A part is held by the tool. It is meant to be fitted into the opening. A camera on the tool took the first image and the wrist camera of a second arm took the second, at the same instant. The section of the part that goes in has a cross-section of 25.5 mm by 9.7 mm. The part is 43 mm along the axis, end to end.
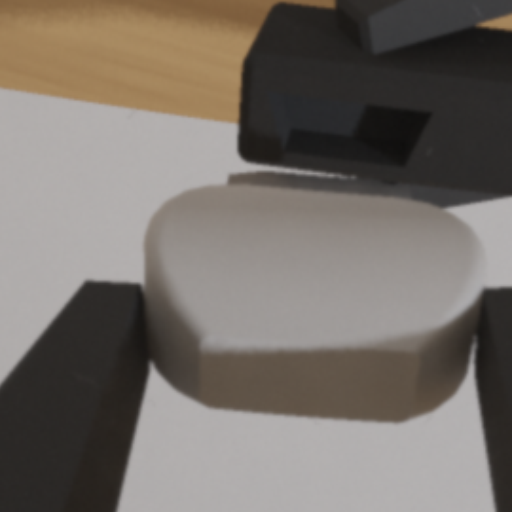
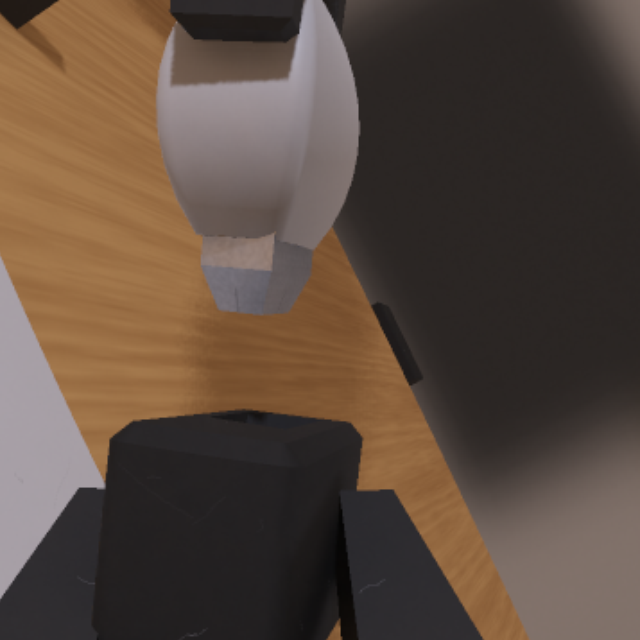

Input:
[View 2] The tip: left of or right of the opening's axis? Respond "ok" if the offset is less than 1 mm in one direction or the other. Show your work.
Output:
Tip at (253, 311), opening at (267, 419)
Gap along the axis ≈ 13.6 mm
Pushed straight in, it lands at (241, 414)
Its miss has a component of 26.7 px left
Scale that way ≈ 7.73 px/mm
Offset = 26.7 / 7.73 = 3.5 mm
So: Left

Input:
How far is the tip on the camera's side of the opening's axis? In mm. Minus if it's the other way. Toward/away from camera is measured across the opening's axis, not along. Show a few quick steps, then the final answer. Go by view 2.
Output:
View 2: tip at (253, 311), opening at (267, 419)
View 1: tip at (317, 193), opening at (346, 131)
Let g be the gap along the axis, d the offset away from view 2's camera, and s the offset to the right in view 2
s ≈ -3.5 mm
In view 2 it looks 13.8 mm out along the axis: 1.0 g + 0.06 d = 13.8
In view 1 it looks -2.2 mm across the axis (right is positive): -0.95 d - 0.32 s = -2.2
Solving: g = 13.6 mm, d = 3.5 mm
So: -3.5

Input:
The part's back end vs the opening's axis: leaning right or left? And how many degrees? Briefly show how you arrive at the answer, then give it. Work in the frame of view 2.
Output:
Tip at (253, 311)
30 mm back along its center line: (273, 87)
If it were straight, that would be at (279, 92)
The difference has a component of 6.1 px left
At about 7.39 px/mm, that's 6.1 / 7.39 = 0.8 mm
Its back end leans asin(0.8 / 30) = 2° that way, so its tip points right
So: Left, 2°

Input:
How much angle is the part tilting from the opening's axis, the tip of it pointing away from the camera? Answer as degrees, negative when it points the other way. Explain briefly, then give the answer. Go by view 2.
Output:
If it were straight, the part would be seen about 93° from end-on
It's seen about 88° from end-on
Its back end leans 93 - 88 = 5° closer to the camera, so its tip points farther from the camera
So: 5
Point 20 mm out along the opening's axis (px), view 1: (333, 191)
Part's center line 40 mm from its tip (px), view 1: (308, 365)
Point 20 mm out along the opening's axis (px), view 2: (285, 264)
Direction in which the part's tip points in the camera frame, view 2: [-0.09, 1.00, -0.04]
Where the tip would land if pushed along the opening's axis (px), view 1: (327, 152)

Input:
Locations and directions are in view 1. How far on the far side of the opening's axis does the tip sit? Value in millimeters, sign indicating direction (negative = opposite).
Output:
4.4
